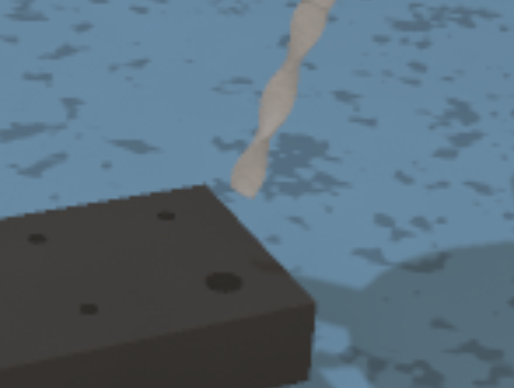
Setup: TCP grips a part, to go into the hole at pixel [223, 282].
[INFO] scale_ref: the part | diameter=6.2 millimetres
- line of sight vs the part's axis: 77°
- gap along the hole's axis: 14.3 mm
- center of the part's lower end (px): [241, 191]
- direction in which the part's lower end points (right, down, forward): [-0.38, 0.86, 0.34]
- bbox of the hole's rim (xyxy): [204, 272, 243, 292]
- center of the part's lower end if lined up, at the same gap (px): [227, 216]
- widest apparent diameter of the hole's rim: 39 px
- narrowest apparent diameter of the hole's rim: 20 px

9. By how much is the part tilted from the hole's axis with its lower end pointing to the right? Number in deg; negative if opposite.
-18

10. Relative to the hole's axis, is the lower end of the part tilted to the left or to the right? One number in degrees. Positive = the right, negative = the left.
-18
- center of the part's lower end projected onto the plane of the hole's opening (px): [237, 256]

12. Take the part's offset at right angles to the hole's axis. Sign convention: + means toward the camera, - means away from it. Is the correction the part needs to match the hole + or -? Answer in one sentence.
The correction is +.

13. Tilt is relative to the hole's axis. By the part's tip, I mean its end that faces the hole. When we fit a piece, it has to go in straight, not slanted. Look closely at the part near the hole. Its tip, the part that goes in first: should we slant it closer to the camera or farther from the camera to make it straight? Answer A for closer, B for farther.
B

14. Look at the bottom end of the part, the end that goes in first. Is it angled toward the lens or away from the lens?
toward
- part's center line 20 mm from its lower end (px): [280, 93]
